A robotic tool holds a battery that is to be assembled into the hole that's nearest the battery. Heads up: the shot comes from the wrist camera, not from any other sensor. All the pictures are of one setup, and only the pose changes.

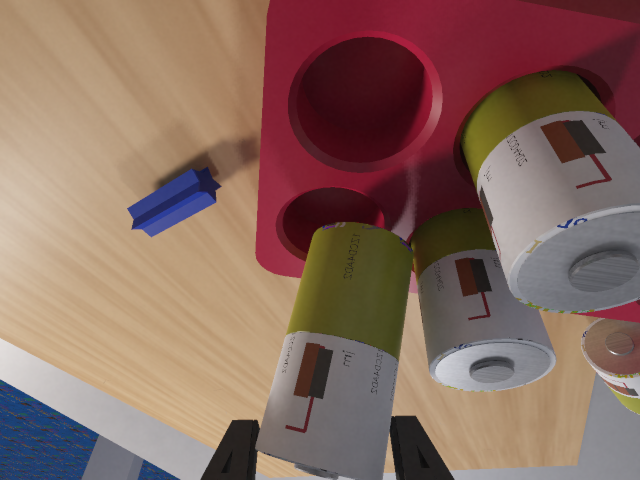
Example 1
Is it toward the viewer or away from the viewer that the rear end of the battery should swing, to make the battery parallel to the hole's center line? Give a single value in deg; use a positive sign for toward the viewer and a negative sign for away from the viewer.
+15
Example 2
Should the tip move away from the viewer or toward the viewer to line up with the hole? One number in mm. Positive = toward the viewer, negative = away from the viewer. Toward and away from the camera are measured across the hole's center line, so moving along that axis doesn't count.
-0.5
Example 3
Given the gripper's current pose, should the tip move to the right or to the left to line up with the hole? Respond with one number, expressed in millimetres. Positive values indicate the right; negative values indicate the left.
-7.6
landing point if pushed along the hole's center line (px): [361, 229]

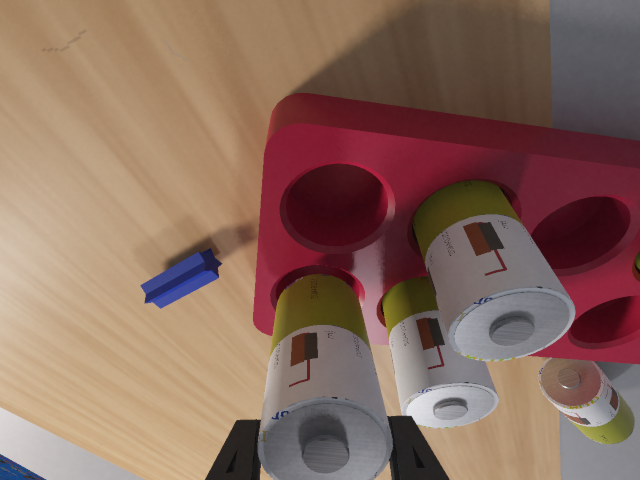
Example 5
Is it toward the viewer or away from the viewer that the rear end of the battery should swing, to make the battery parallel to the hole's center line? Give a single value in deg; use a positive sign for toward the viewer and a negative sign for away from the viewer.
-19
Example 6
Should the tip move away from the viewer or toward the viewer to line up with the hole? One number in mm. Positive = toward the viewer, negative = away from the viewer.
-2.9
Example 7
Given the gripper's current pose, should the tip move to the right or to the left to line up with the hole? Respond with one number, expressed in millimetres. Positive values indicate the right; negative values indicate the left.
-0.2
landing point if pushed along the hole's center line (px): [318, 292]

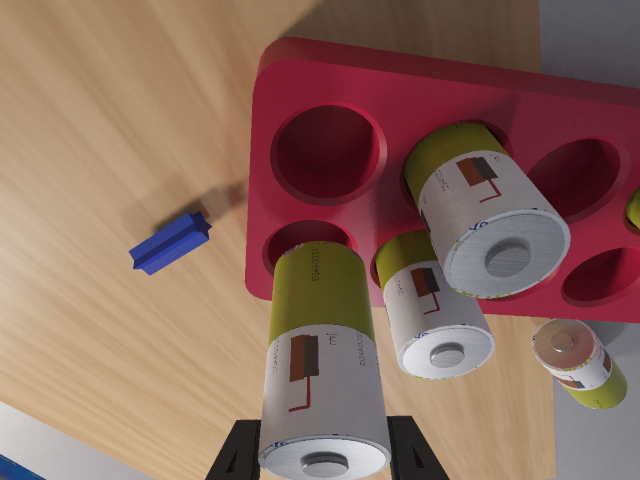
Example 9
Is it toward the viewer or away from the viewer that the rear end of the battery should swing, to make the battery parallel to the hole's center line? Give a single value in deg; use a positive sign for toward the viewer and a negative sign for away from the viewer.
+2
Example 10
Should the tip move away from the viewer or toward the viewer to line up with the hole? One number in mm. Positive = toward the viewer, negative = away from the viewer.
-6.1
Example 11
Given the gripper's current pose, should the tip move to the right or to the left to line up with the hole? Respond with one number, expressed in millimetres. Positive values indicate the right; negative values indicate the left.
-2.6
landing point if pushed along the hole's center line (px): [317, 241]

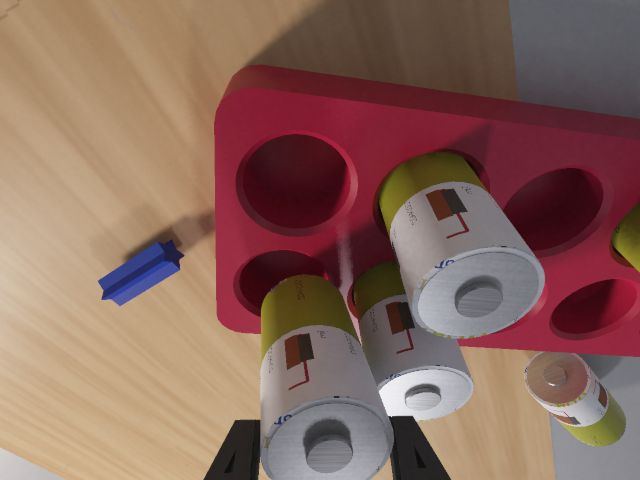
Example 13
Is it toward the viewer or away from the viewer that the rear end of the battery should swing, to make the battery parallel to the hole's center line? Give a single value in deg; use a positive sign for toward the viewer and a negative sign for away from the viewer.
-16
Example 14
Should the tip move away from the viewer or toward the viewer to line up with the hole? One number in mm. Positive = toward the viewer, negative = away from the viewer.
+5.0
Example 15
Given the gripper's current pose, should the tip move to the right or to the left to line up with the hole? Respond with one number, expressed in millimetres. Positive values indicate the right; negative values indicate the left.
-6.1
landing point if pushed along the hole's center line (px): [303, 299]

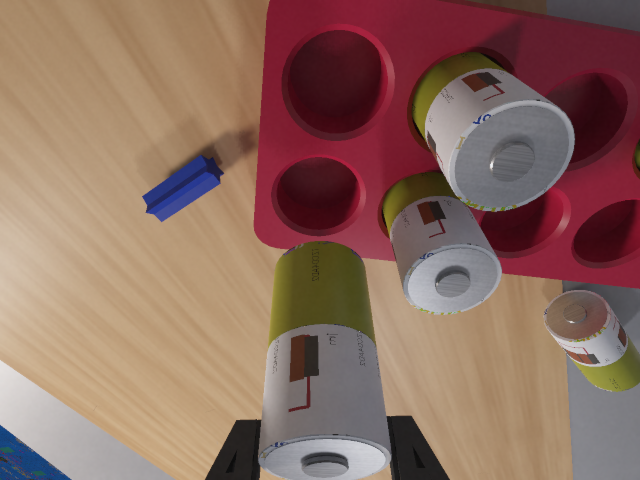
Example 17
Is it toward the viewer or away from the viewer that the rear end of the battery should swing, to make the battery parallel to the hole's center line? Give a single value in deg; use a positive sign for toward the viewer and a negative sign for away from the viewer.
+5
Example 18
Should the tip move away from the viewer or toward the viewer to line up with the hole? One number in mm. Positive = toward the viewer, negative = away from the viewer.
+8.6
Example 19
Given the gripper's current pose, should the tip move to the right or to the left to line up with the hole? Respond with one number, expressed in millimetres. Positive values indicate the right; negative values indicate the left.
-0.1
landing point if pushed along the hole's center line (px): [319, 220]

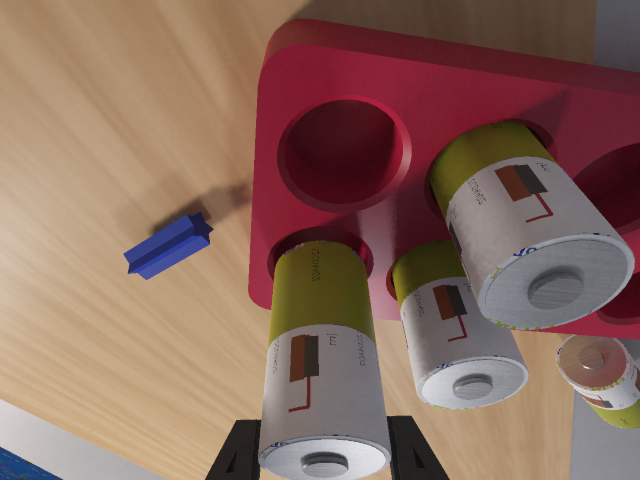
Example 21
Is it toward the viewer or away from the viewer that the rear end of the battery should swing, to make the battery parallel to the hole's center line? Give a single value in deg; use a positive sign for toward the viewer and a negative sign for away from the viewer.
0
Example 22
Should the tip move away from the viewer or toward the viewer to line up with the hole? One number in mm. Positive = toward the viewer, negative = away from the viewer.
-0.2
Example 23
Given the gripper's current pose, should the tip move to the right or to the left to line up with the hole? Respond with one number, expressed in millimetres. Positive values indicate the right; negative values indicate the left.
+0.1
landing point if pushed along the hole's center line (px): [320, 265]

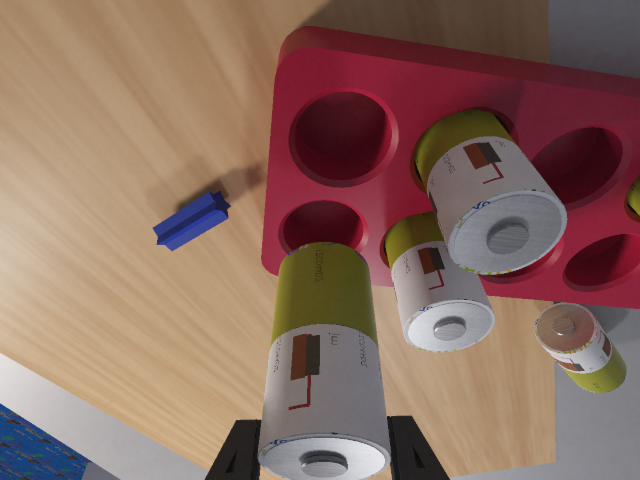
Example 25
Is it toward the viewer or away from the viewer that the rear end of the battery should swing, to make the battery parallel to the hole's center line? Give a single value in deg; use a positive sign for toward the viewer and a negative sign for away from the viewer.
-1
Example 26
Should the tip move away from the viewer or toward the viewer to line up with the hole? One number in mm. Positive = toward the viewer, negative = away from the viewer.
-6.2
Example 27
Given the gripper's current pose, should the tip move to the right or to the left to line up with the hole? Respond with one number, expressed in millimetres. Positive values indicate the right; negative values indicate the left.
+0.2
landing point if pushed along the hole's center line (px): [322, 221]

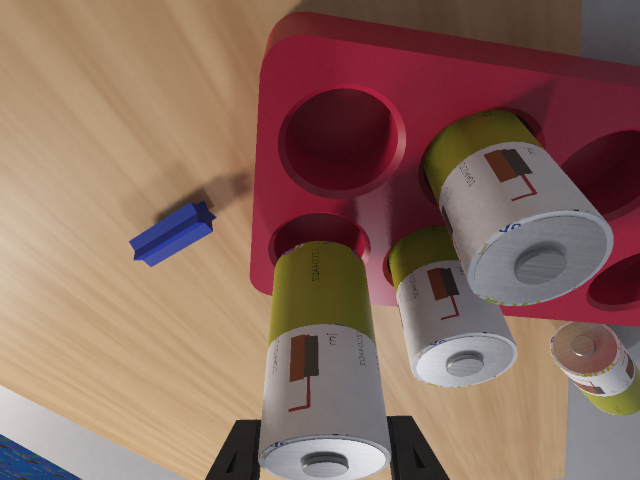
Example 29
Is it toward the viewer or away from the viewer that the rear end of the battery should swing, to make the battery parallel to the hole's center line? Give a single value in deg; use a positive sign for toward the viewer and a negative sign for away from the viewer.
0
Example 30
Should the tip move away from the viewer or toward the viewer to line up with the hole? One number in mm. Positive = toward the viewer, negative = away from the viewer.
0.0
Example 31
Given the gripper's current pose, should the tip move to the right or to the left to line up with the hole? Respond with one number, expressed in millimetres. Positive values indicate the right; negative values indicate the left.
0.0
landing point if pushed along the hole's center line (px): [319, 251]
